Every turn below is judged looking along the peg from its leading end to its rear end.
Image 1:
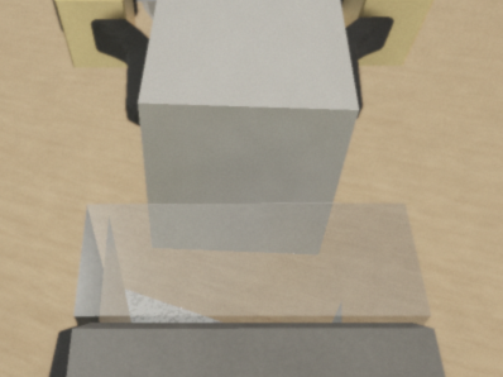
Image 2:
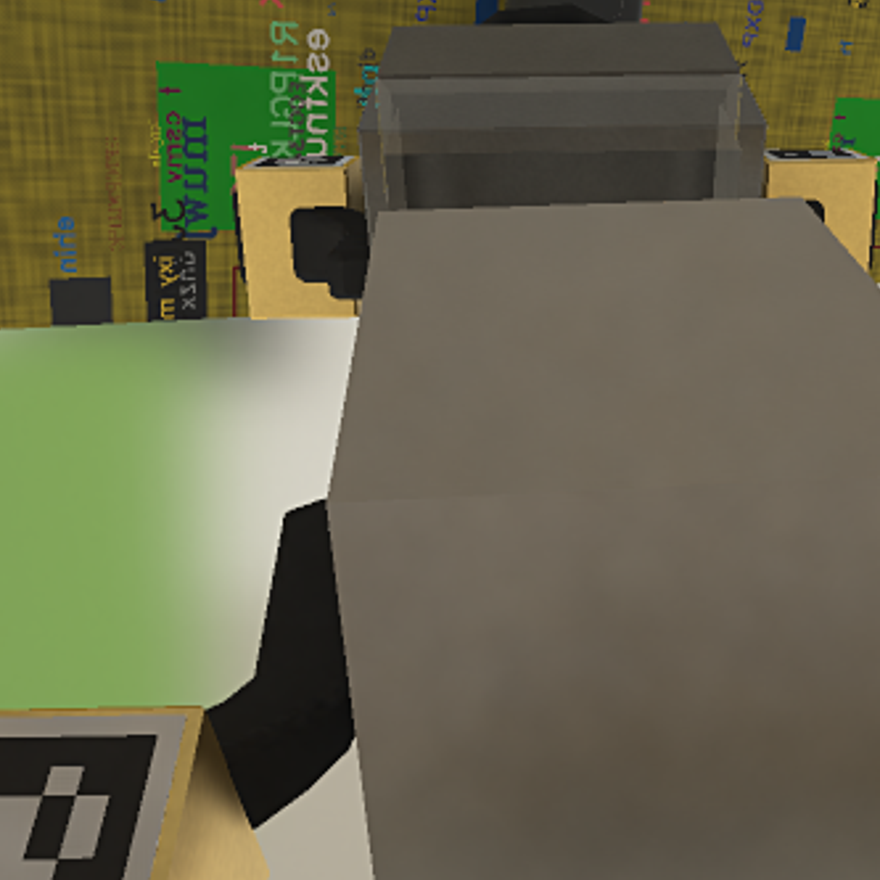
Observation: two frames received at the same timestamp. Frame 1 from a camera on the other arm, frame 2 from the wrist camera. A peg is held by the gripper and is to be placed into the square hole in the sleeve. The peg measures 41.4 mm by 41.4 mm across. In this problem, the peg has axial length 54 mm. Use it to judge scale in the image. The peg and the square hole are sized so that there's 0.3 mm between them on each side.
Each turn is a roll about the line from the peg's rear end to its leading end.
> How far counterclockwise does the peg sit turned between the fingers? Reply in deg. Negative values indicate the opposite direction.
0
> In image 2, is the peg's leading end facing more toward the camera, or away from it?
away
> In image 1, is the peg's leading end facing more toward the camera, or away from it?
toward
